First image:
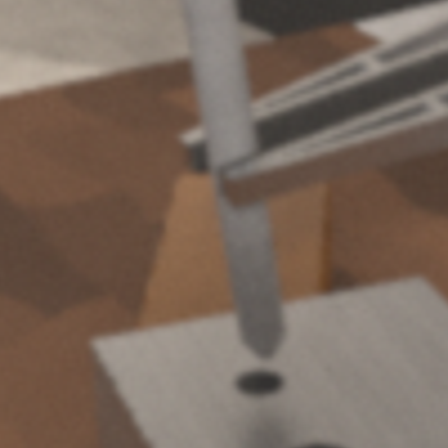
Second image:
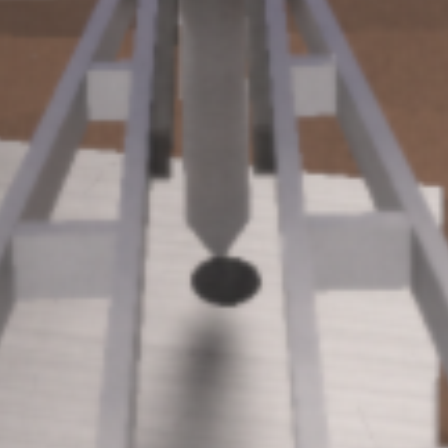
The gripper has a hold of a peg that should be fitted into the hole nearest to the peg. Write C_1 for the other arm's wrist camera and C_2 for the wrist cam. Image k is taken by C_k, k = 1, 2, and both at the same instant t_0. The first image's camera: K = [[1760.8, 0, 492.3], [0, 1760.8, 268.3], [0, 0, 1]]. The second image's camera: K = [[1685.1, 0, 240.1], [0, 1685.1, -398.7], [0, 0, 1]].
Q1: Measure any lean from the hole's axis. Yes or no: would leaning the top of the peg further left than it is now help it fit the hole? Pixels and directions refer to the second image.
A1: no
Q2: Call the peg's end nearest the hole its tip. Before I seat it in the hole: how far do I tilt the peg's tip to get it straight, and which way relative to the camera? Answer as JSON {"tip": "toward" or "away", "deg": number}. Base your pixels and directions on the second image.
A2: {"tip": "away", "deg": 8}
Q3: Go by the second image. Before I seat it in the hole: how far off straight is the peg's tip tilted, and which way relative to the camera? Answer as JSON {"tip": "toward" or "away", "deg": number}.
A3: {"tip": "toward", "deg": 8}
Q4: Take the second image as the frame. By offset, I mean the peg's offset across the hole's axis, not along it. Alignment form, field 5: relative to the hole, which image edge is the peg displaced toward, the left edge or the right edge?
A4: Left edge
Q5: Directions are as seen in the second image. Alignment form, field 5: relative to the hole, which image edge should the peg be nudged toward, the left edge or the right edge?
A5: Right edge
